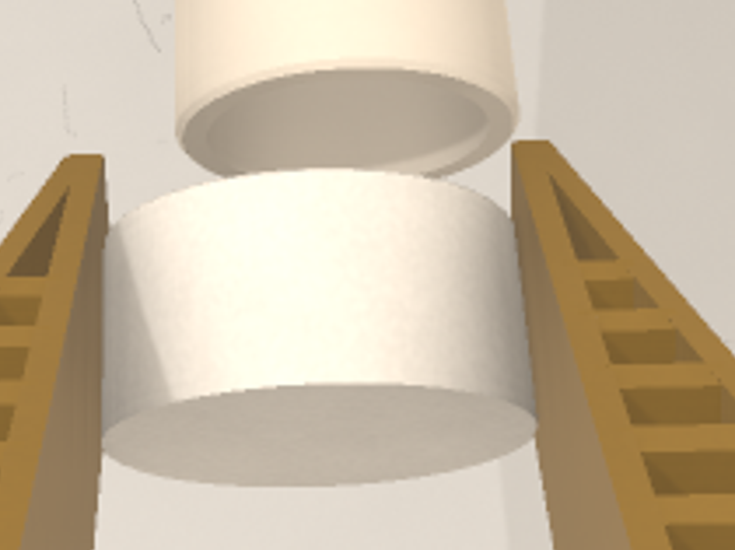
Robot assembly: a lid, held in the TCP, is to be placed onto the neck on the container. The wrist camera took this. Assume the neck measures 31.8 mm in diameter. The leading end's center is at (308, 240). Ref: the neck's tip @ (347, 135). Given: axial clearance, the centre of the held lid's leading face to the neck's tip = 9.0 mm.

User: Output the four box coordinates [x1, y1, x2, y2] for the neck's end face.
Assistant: [182, 67, 513, 193]
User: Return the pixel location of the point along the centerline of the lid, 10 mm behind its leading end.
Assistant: (314, 354)
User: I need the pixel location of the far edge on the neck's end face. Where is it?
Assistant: (349, 193)
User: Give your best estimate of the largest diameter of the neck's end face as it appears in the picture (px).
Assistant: 331 px
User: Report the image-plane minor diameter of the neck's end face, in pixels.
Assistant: 124 px
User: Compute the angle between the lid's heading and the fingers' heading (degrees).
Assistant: 36 degrees
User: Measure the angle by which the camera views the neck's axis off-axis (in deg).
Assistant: 69 degrees
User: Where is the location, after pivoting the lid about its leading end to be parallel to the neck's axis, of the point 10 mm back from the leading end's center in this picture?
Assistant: (314, 354)
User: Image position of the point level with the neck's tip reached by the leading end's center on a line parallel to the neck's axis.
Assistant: (303, 145)
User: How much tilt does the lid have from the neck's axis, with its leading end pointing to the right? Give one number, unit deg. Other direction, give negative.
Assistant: 0
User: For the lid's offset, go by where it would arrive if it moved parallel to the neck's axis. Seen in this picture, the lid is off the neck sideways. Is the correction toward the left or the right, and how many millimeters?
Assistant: Toward the right, 4 mm
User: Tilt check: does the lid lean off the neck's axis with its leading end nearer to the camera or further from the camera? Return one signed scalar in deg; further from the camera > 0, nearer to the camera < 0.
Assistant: 0
